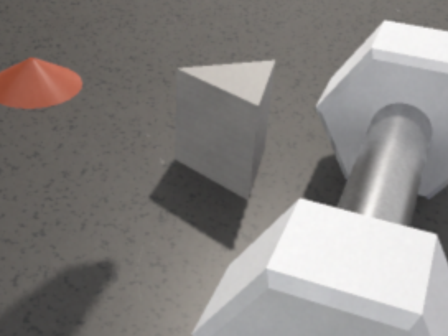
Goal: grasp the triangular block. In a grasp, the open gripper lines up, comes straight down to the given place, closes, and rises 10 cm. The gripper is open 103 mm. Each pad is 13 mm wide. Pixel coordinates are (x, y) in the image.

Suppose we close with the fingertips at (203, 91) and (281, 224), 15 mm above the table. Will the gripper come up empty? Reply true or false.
false
